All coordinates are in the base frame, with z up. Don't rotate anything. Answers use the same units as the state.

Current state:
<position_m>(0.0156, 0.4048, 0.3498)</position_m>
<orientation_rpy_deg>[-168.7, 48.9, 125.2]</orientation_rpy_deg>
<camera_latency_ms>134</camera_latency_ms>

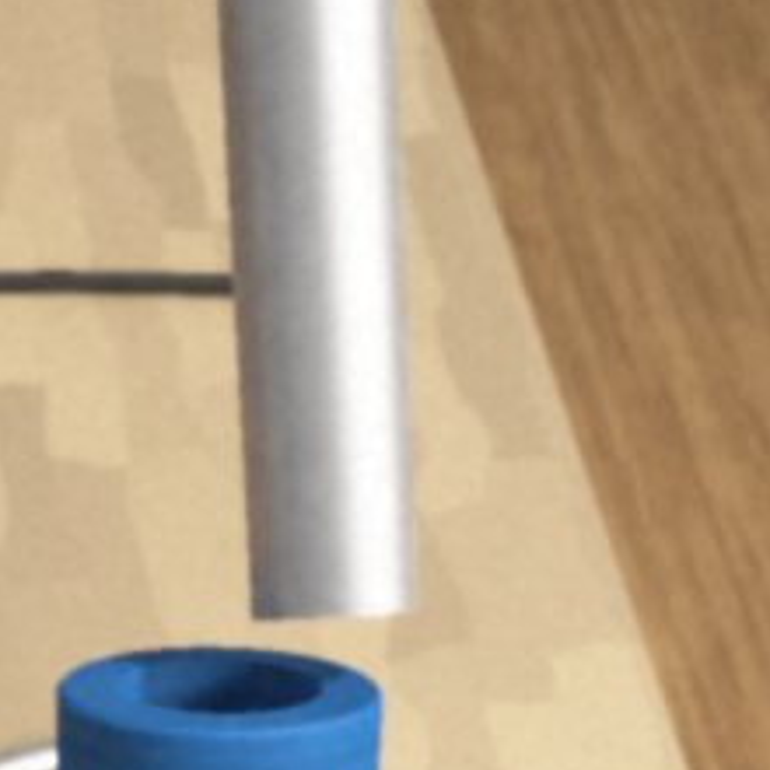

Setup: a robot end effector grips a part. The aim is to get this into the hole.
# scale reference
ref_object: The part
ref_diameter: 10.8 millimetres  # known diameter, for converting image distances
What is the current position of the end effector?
(0.0156, 0.4048, 0.3498)
